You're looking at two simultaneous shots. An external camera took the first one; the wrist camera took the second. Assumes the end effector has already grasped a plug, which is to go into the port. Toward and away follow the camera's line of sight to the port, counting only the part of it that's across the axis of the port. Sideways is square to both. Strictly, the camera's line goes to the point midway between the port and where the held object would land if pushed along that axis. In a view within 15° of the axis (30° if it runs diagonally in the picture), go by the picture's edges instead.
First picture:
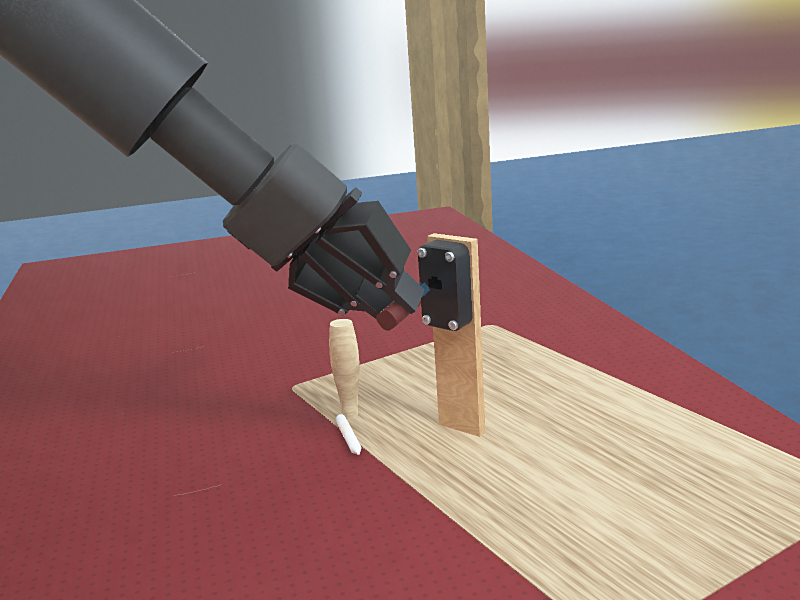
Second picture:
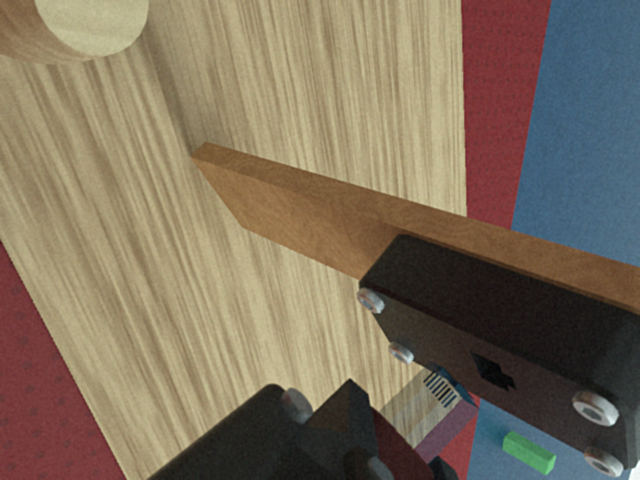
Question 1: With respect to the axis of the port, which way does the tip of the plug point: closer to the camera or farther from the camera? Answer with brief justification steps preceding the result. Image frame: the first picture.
Tip at [423, 289]
30 mm back along its center line: [398, 309]
If it were straight, that would be at [397, 302]
The difference has a component of 2.6 px farther from the camera
At about 1.05 px/mm, that's 2.6 / 1.05 = 2.5 mm
Its rear end leans asin(2.5 / 30) = 5° that way, so its tip points closer to the camera
Final answer: closer
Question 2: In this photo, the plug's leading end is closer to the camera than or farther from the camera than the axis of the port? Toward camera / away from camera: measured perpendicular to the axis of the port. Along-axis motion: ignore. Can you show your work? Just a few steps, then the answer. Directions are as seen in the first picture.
The first picture: tip at [423, 289], port at [435, 284]
The second picture: tip at [454, 384], port at [489, 371]
Let g be the gap along the axis, d the offset away from the first picture's camera, and s the offset downward in the first picture
s ≈ -0.4 mm
In the first picture it looks 9.2 mm out along the axis: 0.65 g + 0.76 d = 9.2
In the second picture it looks 6.1 mm out along the axis: 0.95 g - 0.2 d + 0.26 s = 6.1
Solving: g = 7.7 mm, d = 5.5 mm
Final answer: farther
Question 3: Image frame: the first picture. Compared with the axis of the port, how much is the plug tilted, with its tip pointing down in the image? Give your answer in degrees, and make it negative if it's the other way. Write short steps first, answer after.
Tip at [423, 289]
30 mm back along its center line: [398, 309]
If it were straight, that would be at [397, 302]
The difference has a component of 7.6 px down in the image
At about 1.45 px/mm, that's 7.6 / 1.45 = 5.2 mm
Its rear end leans asin(5.2 / 30) = 10° that way, so its tip points up in the image
Final answer: -10
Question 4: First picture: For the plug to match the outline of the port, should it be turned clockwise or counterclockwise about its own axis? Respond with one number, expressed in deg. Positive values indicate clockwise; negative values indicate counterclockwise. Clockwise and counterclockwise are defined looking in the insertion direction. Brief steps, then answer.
Across its tip, its midline runs from [419, 284] to [427, 294]
Matched to the port, that would run from [422, 283] to [424, 294]
So it's rolled about 35° counterclockwise
Final answer: 35
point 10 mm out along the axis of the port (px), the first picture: [426, 288]
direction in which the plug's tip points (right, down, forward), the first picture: [0.58, -0.48, 0.66]
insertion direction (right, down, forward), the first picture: [0.61, -0.30, 0.73]
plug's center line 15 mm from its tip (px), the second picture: [401, 438]
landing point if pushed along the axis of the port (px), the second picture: [475, 354]
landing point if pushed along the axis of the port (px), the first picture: [429, 286]
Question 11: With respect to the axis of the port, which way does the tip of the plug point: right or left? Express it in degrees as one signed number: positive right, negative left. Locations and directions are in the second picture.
10
